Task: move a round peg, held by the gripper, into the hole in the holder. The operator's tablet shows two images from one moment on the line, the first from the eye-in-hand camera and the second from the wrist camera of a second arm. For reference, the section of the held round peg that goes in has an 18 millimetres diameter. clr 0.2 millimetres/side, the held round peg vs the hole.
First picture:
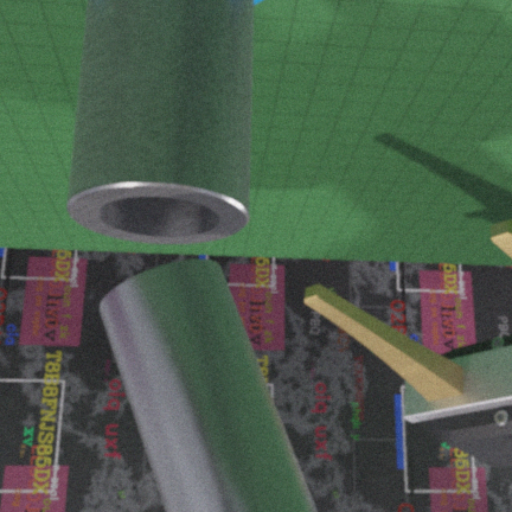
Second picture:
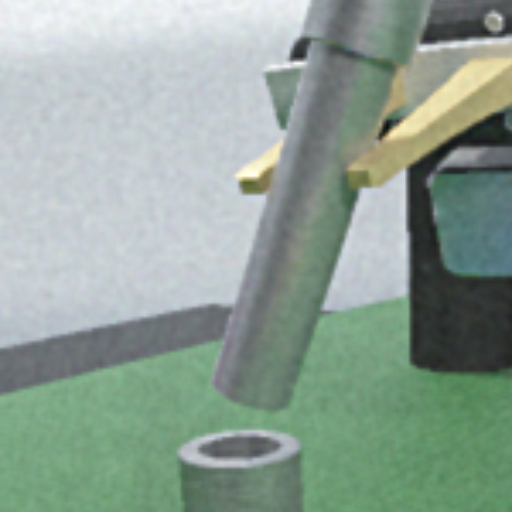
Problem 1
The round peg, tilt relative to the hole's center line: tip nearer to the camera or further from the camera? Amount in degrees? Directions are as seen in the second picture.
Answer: Further, 11 degrees

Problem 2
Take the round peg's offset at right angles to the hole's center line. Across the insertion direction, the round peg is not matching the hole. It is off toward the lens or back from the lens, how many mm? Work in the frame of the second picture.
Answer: Back from the lens, 1.9 mm.

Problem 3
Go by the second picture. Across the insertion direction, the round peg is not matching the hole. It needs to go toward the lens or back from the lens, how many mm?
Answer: Toward the lens, 1.9 mm.

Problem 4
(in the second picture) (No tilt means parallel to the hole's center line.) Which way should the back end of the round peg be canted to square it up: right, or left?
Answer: It should be canted left.

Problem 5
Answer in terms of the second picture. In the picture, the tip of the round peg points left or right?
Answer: left
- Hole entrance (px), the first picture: (159,218)
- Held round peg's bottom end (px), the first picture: (161,289)
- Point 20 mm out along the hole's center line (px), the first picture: (151,349)
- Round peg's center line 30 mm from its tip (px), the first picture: (235,493)
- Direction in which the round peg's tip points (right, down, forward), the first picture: [-0.38, -0.86, 0.35]
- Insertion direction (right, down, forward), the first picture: [0.00, -0.95, 0.32]
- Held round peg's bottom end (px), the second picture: (250,390)
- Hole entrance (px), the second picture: (239,447)
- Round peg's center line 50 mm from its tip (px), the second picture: (319,172)
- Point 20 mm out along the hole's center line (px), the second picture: (233,357)
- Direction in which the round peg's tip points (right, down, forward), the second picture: [-0.24, 0.87, 0.43]
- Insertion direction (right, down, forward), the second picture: [0.09, 0.97, 0.24]
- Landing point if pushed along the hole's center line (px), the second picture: (254,443)
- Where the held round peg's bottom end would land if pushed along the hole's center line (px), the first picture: (166,210)

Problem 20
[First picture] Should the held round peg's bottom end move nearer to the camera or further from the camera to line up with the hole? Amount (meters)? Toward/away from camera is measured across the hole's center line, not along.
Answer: Further, 0.0036 m
